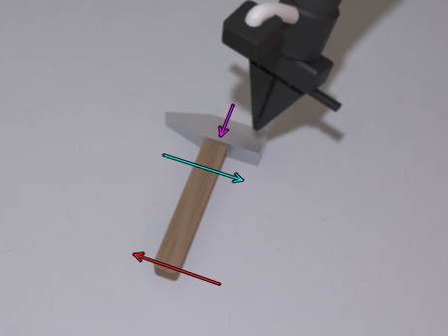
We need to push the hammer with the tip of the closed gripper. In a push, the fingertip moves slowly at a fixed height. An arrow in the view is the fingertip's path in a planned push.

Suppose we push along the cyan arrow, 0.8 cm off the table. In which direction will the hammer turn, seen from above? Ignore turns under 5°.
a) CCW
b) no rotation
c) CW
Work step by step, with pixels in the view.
The push goes from (163, 155) to (242, 180).
In the view, it goes mostly right.
The center of mass is at (220, 142).
The push's line passes below the center of mass.
Pushing right, below the center of mass, turns it counterclockwise.
Answer: a
